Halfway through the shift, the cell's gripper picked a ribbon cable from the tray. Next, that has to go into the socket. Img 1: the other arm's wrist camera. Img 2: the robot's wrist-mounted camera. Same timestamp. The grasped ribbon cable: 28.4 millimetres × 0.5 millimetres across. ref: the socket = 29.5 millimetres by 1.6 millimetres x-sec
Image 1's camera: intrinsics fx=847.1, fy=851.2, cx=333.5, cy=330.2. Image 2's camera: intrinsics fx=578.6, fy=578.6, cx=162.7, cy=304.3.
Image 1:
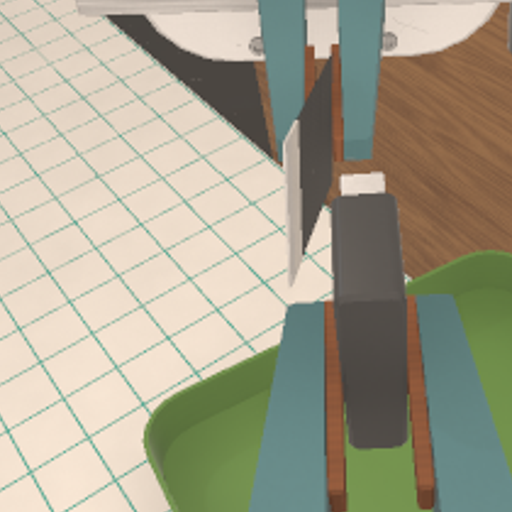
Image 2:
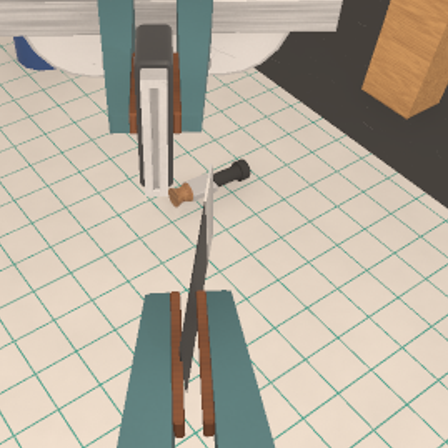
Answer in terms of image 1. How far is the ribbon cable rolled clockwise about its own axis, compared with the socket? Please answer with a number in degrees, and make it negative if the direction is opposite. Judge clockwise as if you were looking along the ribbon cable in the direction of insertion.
-2.8

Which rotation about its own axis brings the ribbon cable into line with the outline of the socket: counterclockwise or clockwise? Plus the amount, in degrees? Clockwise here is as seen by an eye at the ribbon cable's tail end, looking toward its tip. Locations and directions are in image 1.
2.8 deg clockwise

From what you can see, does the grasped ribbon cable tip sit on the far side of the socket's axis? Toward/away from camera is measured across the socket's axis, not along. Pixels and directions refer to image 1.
yes

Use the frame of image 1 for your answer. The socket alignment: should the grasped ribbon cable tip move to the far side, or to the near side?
near side

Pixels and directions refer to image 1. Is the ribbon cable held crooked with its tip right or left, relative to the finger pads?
left

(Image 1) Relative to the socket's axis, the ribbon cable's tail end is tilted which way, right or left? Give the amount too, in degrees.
11.4 deg right

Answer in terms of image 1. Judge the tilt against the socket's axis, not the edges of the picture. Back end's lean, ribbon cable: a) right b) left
a

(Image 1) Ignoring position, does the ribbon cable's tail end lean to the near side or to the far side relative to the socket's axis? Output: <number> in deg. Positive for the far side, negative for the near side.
+14.7
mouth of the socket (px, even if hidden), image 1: (367, 256)
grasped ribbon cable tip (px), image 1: (287, 220)
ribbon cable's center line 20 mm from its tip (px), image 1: (310, 168)
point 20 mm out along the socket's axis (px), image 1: (361, 170)
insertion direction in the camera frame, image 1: [0.02, 0.79, -0.62]
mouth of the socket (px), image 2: (155, 143)
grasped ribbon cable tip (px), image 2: (211, 200)
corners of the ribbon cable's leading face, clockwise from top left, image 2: (210, 165), (212, 165), (213, 230), (211, 230)
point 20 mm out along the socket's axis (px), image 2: (155, 196)
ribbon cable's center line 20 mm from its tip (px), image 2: (199, 274)
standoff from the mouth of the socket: 15.0 mm
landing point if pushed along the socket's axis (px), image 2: (208, 161)
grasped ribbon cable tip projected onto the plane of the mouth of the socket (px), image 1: (285, 286)

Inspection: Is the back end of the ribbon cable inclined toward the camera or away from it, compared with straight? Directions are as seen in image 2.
The back end is inclined 14.9° away from the camera.

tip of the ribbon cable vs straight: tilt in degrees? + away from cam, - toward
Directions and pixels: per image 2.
-14.9°
